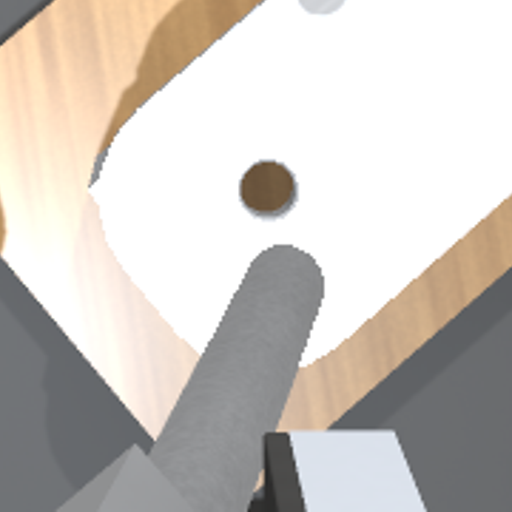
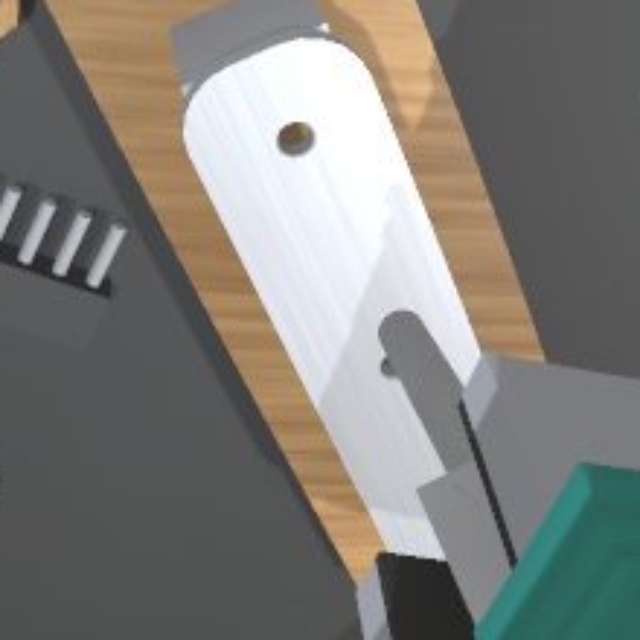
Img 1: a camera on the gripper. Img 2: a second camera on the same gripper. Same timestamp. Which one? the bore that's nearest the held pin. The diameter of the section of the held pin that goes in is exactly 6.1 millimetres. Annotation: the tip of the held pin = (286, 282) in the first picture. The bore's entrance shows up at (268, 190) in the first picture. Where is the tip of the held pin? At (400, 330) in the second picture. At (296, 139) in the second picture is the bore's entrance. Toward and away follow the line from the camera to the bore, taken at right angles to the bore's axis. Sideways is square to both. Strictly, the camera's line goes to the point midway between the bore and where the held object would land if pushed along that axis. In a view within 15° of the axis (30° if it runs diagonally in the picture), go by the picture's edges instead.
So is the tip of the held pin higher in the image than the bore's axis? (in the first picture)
yes
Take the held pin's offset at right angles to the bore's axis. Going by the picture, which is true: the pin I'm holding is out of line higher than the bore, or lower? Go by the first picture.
higher
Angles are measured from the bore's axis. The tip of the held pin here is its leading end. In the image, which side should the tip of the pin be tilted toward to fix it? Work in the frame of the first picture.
Left
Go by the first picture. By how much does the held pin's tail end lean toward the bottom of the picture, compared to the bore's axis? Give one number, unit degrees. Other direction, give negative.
7
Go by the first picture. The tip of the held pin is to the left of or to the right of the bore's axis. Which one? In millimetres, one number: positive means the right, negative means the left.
-3.3
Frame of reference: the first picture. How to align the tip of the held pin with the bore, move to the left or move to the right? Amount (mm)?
right, 3.3 mm
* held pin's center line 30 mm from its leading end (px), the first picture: (209, 455)
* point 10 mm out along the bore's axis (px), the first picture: (275, 204)
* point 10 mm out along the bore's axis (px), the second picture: (305, 166)
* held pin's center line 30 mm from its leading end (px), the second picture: (455, 426)
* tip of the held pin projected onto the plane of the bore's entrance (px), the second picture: (315, 126)
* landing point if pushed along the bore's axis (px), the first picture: (239, 167)
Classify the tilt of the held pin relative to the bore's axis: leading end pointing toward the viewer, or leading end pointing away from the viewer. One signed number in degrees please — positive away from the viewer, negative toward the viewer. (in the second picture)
15
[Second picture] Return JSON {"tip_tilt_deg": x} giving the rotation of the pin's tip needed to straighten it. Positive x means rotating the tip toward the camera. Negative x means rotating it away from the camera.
{"tip_tilt_deg": 15}
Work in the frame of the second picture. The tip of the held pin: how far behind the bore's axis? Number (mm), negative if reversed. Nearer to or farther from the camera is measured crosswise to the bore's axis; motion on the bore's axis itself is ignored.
-1.0
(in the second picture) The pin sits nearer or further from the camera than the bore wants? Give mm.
Nearer, 1.0 mm.
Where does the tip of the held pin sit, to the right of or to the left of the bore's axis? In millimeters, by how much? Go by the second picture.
right, 4.0 mm
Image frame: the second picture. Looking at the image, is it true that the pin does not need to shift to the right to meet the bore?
Yes
